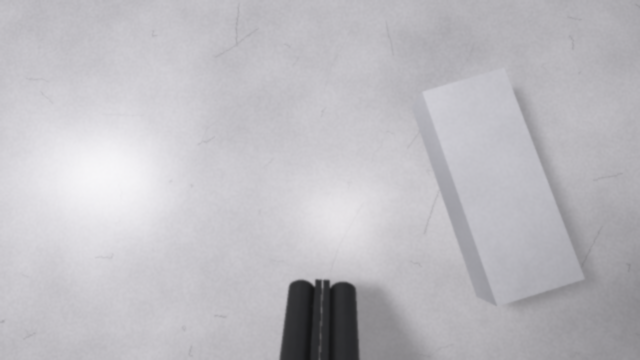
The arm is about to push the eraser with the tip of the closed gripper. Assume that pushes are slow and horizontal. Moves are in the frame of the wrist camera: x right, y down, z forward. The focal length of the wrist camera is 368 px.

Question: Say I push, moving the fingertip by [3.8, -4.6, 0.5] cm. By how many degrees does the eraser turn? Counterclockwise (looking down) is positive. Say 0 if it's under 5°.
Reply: -19
